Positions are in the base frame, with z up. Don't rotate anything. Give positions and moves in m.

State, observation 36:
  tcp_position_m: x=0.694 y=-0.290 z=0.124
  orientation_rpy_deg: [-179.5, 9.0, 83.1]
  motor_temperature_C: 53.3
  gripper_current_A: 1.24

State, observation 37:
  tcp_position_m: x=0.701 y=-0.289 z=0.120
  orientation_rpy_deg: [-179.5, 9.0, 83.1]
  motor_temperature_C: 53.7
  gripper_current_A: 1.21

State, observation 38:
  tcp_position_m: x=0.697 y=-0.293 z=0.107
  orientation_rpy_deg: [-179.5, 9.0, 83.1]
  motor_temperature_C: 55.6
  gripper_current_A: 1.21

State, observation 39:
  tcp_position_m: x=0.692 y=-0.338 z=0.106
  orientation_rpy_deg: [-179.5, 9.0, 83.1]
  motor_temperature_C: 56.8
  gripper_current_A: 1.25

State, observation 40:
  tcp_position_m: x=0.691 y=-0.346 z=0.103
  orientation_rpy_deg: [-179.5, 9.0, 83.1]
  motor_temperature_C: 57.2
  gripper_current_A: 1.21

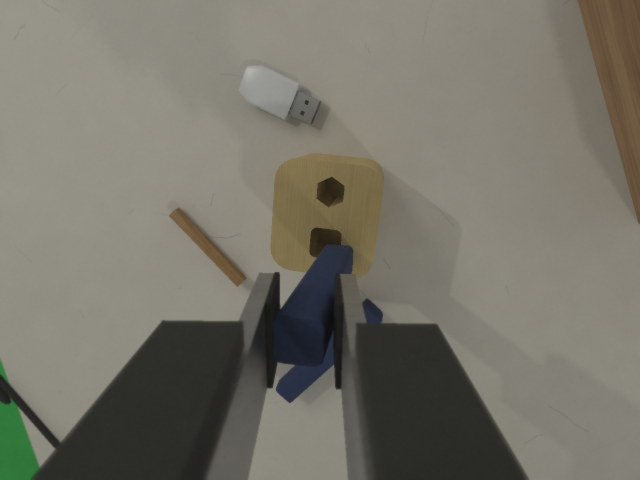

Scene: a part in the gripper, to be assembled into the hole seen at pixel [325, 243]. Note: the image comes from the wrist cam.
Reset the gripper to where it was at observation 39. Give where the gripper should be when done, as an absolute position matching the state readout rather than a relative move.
x=0.692 y=-0.338 z=0.106
